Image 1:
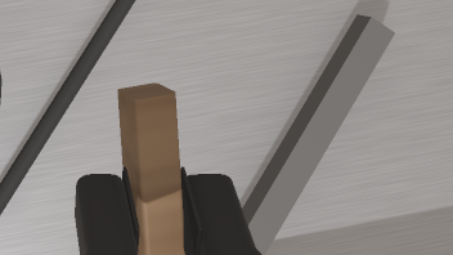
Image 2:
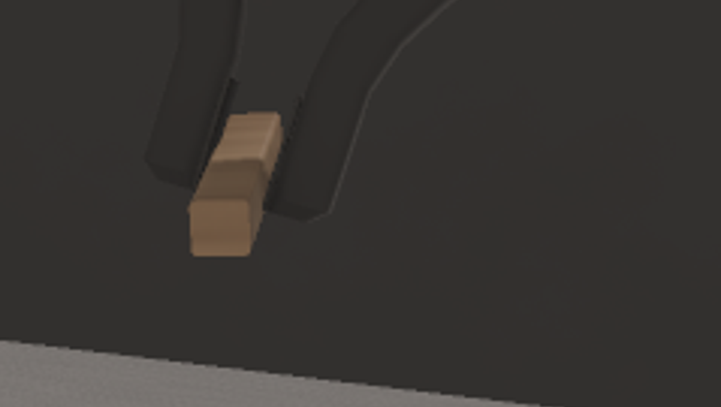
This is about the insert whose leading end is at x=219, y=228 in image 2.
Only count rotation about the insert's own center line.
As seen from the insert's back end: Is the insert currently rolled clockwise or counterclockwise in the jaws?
Clockwise
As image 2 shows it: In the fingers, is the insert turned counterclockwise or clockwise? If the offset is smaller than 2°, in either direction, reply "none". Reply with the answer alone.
Counterclockwise
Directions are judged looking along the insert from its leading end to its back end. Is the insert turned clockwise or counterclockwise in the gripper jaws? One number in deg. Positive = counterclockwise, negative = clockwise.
17
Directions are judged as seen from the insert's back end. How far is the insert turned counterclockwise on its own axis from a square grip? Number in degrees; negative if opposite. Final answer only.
-17
